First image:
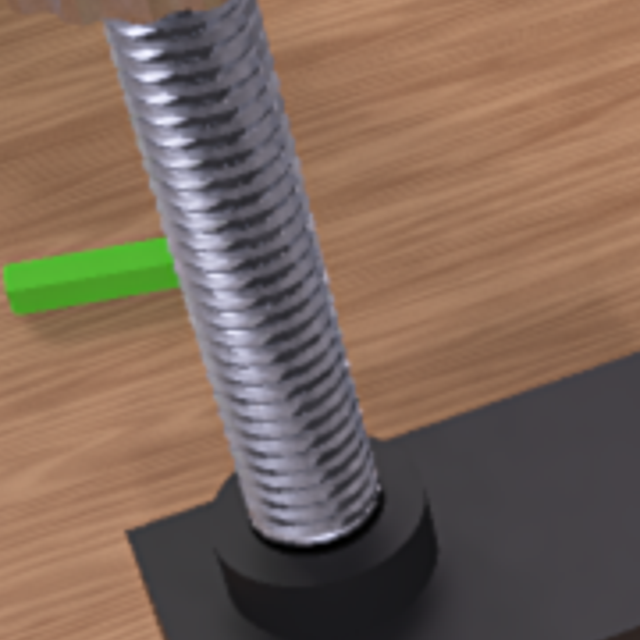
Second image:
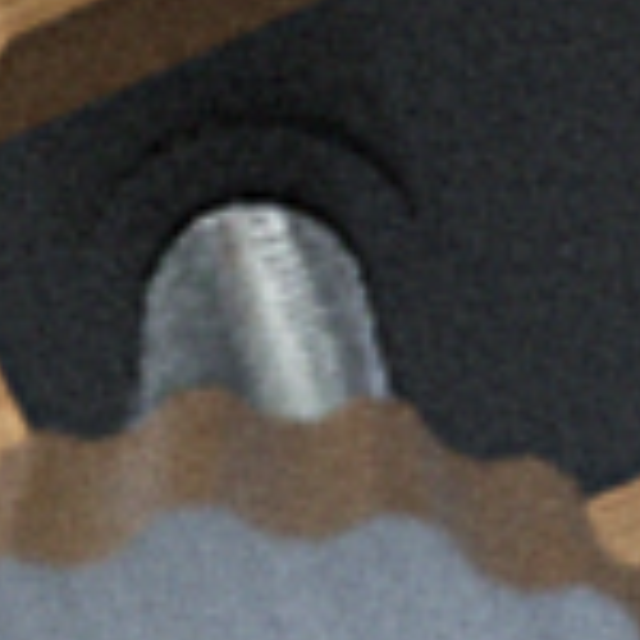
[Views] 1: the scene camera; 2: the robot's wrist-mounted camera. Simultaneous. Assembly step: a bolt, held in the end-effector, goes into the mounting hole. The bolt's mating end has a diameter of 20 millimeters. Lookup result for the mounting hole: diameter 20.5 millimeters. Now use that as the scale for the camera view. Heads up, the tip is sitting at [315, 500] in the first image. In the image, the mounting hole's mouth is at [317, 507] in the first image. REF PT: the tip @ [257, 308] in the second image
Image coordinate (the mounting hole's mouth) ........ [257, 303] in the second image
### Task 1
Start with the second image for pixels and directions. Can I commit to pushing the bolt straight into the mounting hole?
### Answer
Yes. It's lined up and straight, so guide it straight in.
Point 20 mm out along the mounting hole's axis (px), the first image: [290, 410]
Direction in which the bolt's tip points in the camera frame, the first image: [0.06, 0.68, 0.73]
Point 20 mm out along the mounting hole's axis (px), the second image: [257, 365]
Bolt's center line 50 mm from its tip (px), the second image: [258, 493]
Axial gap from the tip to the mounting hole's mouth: 1 mm
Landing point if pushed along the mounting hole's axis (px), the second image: [257, 304]
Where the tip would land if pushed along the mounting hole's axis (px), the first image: [317, 507]
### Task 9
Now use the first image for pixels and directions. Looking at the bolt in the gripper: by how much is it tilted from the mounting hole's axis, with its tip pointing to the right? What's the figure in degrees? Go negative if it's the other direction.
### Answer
0
